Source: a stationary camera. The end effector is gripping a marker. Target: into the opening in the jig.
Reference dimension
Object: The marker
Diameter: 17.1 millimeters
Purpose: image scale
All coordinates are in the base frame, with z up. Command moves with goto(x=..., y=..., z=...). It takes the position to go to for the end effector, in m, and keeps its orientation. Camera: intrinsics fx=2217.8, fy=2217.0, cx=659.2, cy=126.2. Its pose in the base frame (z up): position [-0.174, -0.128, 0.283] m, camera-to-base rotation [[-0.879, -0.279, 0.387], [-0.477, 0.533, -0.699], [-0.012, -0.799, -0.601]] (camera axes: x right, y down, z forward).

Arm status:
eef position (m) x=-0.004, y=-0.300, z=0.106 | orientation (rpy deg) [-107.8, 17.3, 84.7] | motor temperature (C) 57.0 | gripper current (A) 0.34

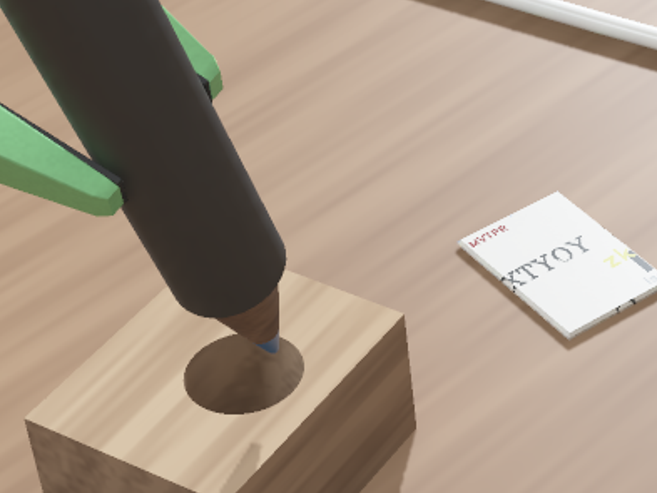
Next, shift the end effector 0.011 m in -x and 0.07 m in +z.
goto(x=-0.015, y=-0.300, z=0.176)

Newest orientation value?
[-107.8, 17.3, 84.7]

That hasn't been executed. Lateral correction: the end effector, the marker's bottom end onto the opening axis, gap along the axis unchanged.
goto(x=0.002, y=-0.299, z=0.106)
